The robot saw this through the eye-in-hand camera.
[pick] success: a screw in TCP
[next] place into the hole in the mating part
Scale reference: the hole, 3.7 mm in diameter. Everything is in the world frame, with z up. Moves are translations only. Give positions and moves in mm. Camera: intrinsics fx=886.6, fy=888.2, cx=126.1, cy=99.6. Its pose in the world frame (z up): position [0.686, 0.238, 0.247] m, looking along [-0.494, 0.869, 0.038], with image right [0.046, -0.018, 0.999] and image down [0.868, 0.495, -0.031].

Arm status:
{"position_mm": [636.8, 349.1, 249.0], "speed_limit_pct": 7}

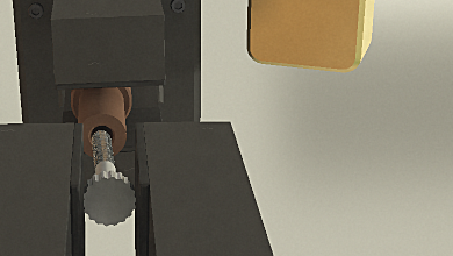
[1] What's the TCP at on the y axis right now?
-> 349.1
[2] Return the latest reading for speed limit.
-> 7%
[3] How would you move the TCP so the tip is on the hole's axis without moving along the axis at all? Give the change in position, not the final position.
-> [2.2, 2.8, 0.1]
